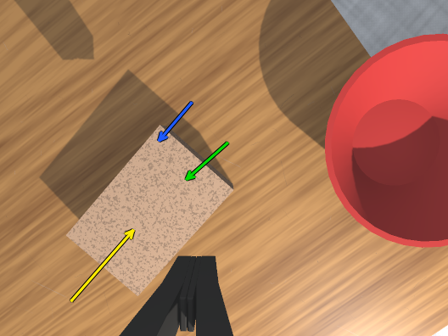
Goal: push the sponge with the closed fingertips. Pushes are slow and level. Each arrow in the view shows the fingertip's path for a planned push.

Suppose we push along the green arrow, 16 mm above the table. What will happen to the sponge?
It slides along with almost no turn.
